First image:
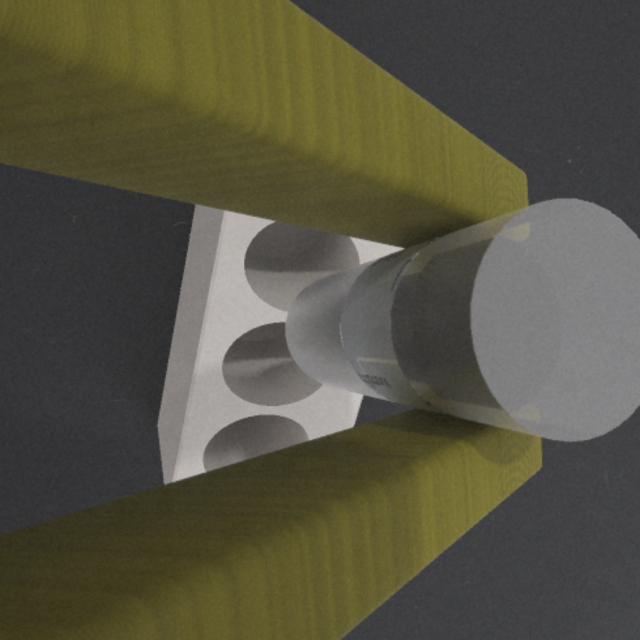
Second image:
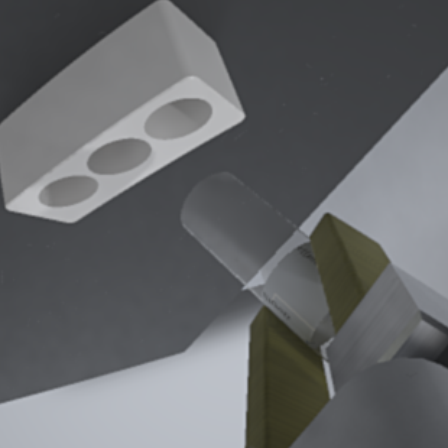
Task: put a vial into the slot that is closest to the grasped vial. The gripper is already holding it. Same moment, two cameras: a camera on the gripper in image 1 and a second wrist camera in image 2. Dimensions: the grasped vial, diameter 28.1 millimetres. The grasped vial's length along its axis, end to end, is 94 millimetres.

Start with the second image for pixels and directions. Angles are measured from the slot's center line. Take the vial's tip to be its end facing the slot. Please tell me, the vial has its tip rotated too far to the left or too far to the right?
Too far to the left.
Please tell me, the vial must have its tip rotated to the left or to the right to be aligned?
To the right.
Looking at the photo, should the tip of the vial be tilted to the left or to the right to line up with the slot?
To the right.
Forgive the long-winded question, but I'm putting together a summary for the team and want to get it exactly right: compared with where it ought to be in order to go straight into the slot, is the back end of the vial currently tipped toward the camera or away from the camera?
Toward
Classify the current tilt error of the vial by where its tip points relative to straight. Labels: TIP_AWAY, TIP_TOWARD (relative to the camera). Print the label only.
TIP_AWAY
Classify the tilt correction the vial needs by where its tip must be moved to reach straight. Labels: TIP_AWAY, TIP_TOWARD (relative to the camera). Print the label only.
TIP_TOWARD
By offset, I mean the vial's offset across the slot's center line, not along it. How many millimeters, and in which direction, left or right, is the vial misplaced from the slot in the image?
0.8 mm, right
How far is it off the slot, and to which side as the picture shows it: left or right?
0.8 mm to the right
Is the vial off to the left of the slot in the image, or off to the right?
It's off to the right.
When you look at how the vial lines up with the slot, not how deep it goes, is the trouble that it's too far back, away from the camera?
Yes
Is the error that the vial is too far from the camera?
Yes
